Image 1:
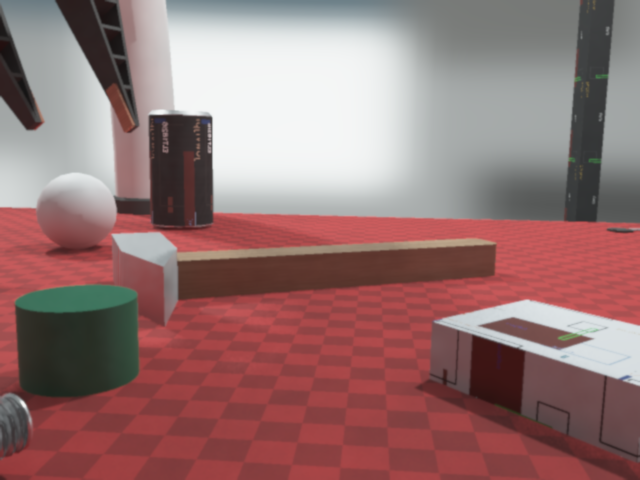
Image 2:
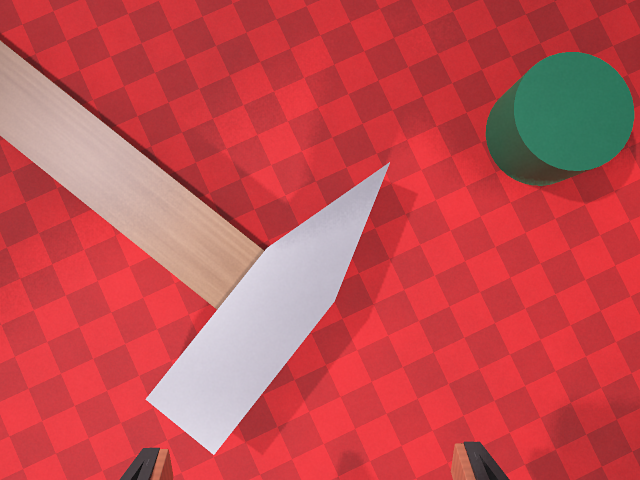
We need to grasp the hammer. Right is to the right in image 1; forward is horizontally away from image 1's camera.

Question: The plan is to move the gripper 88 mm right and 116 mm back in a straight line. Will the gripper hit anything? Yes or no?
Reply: No
